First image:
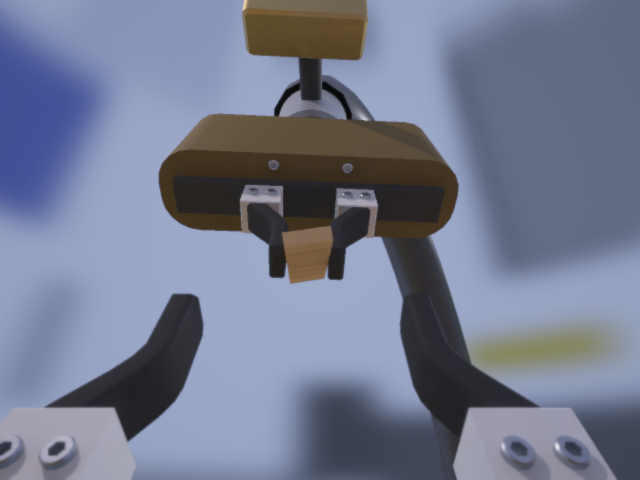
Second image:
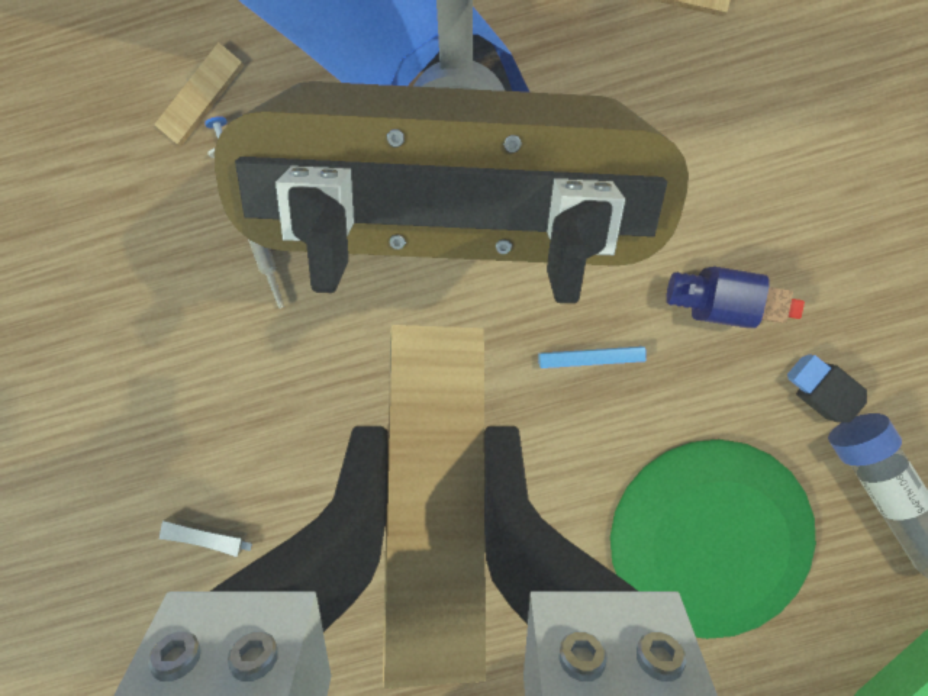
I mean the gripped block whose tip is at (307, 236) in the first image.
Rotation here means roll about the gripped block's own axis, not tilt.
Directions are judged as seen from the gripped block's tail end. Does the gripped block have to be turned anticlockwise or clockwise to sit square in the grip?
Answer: anticlockwise
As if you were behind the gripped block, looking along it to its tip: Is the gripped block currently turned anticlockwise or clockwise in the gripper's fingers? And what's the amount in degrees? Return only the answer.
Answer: clockwise, 11 degrees
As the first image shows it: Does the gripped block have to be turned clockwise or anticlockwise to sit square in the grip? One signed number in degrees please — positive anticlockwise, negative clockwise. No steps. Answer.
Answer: -11
